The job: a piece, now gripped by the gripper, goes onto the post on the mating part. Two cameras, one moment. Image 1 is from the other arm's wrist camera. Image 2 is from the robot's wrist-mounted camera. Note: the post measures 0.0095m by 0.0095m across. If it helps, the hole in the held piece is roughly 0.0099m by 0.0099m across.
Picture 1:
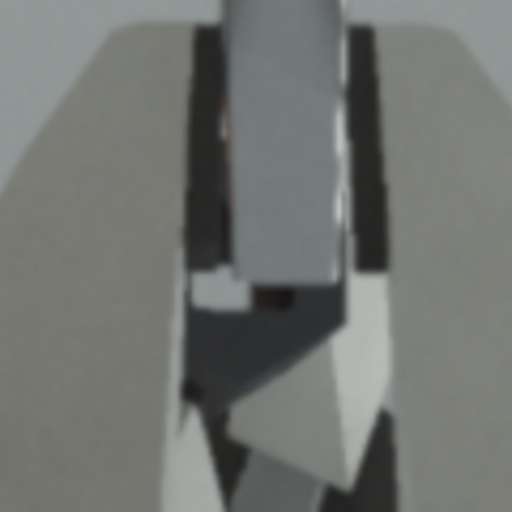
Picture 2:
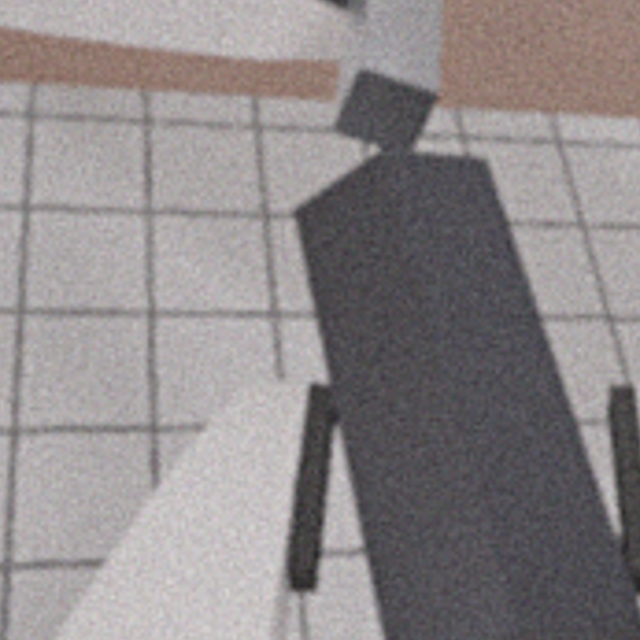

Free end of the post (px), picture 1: (285, 231)
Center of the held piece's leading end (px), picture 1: (243, 252)
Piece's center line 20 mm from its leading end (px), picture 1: (227, 280)
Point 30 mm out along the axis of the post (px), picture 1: (285, 377)
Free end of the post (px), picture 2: (385, 113)
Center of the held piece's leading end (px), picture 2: (397, 214)
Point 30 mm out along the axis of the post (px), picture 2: (368, 309)
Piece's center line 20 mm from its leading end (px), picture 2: (443, 382)
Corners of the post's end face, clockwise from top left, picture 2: (359, 66), (441, 93), (410, 157), (330, 132)
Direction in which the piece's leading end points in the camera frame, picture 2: [-0.24, -0.67, 0.70]
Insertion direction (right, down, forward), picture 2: [0.02, -0.51, 0.86]
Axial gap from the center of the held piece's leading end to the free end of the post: 10.9 mm
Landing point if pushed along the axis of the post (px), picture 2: (401, 149)
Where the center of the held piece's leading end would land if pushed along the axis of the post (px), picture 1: (241, 194)
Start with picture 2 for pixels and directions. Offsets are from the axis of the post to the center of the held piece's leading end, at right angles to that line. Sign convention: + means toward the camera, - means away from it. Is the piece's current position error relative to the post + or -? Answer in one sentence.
The error is -.
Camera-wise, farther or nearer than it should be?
Farther
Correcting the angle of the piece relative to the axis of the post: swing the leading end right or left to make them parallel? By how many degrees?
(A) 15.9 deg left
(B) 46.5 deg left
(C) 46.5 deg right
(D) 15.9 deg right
D
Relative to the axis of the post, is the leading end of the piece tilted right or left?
Left
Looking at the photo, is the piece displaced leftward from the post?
No
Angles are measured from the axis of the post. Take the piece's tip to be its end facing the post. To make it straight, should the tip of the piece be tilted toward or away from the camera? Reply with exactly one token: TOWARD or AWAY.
AWAY
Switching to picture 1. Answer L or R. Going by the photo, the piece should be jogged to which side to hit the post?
R
